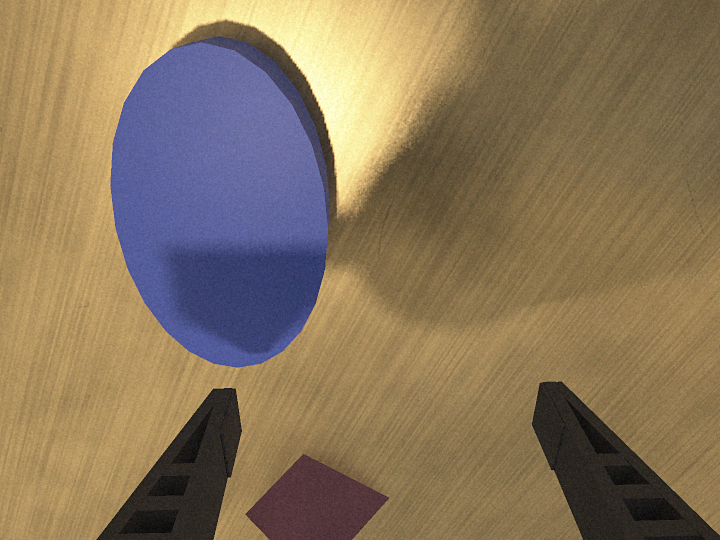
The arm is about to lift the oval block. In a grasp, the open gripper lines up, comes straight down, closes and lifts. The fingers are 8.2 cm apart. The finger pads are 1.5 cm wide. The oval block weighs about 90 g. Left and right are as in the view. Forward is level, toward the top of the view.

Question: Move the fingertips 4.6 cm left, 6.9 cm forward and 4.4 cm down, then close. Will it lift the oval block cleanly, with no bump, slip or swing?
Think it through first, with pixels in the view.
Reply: Open fingertips: [78, 121] and [364, 118]
Their height above the table: 0.7 cm
Way in: clear.
The fingers overlap it by 1.4 cm from their tips.
Width at the pads: 5.4 cm
Once gripped, the pads press on it about 15° from head-on.
Weight: about 90 g
Center of mass: [229, 216], 2.8 cm horizontally from the middle of where it's gripped
The pads can hold that.
Answer: Yes

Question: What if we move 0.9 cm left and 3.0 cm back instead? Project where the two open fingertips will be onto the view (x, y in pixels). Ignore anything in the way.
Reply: [219, 487] and [490, 481]

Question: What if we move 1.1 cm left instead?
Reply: [197, 410] and [494, 404]

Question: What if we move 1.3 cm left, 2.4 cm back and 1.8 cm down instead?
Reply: [216, 427] and [468, 421]

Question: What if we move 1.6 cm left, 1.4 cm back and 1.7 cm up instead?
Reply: [173, 497] and [488, 490]

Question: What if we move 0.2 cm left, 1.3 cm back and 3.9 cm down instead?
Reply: [257, 361] and [489, 356]
